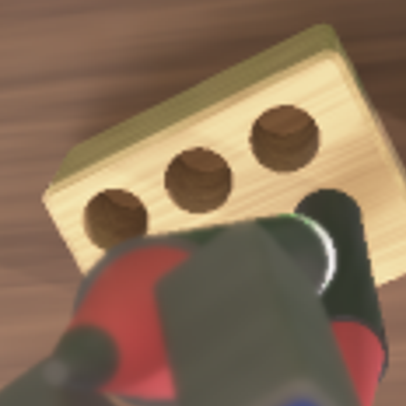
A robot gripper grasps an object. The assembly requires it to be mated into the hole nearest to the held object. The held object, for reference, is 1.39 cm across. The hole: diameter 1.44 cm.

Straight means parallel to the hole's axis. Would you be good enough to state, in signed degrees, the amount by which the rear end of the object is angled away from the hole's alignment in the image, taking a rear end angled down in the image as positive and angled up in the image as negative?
-15°
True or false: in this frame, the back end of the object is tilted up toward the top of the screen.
True
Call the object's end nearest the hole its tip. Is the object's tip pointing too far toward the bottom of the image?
Yes
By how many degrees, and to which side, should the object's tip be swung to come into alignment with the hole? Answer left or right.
7 degrees, left
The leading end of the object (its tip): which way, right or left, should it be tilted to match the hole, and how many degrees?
Left, 7°
